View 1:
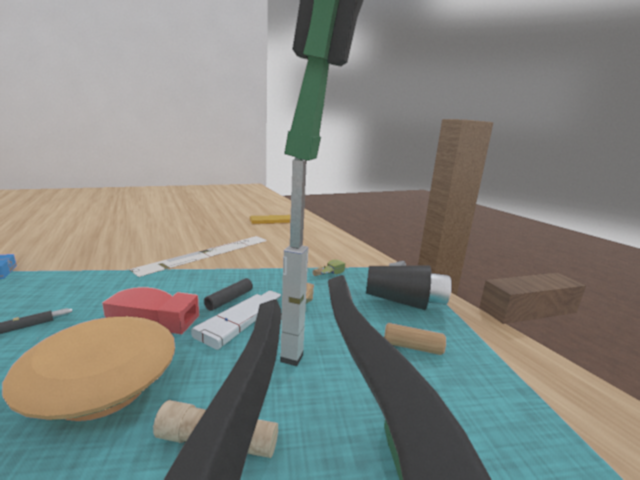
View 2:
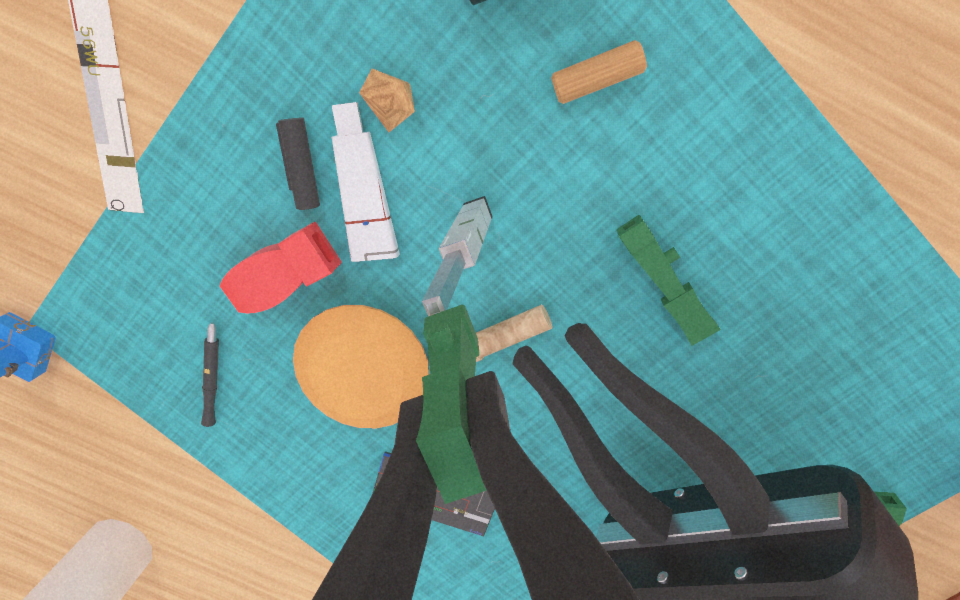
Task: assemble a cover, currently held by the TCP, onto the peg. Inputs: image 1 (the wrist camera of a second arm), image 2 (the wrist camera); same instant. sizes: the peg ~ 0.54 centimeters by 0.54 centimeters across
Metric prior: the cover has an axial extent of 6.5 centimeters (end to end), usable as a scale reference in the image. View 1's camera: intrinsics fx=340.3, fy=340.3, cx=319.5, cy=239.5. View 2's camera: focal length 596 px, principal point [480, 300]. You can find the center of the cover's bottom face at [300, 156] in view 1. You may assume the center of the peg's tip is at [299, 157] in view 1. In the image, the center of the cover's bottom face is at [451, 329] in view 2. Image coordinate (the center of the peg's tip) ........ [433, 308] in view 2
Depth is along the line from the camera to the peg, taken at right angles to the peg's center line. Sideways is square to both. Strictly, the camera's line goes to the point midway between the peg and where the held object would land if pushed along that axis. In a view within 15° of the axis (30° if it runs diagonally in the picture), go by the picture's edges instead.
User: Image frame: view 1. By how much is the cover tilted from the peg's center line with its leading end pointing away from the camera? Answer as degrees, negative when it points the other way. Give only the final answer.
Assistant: 4
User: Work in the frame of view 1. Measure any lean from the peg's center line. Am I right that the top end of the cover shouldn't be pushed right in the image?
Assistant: Yes
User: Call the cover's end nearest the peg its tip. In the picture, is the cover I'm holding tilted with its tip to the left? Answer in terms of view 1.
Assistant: Yes
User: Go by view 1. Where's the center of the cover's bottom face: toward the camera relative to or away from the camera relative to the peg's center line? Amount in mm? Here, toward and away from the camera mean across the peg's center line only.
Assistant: 8 mm toward
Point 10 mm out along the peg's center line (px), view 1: [300, 135]
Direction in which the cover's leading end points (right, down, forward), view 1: [-0.21, 0.90, 0.37]
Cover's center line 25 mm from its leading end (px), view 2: [451, 368]
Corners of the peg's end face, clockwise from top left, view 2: [426, 305], [436, 302], [440, 311], [430, 314]
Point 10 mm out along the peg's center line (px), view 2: [426, 323]
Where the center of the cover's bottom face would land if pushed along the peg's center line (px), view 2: [452, 327]
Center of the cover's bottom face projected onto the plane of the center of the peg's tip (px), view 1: [300, 159]
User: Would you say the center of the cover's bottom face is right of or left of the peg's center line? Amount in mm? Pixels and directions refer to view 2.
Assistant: 7 mm right
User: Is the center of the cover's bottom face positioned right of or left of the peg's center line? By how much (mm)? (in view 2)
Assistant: 7 mm right
